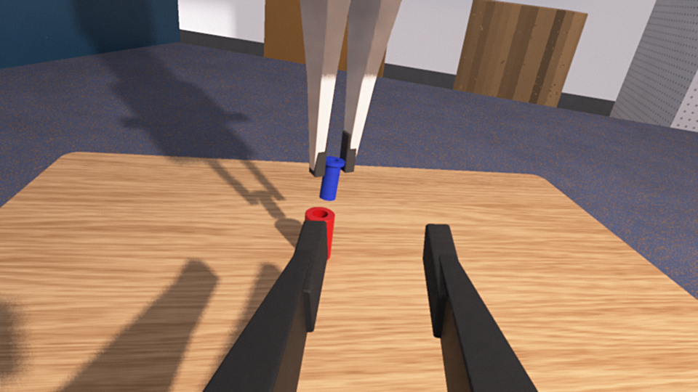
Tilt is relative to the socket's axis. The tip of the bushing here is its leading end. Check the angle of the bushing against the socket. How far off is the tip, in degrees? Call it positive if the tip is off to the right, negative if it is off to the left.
-3°

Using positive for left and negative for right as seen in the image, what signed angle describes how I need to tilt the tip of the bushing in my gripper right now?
-3°

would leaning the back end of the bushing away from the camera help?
no

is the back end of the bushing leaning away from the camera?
yes

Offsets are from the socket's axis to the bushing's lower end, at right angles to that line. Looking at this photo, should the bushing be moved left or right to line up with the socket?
It should be moved left.

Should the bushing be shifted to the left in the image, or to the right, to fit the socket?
It should be shifted to the left.

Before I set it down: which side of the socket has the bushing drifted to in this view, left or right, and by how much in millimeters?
Right, 3.3 millimeters

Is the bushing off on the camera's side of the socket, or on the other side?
the camera's side

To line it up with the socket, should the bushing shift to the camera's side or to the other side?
the other side
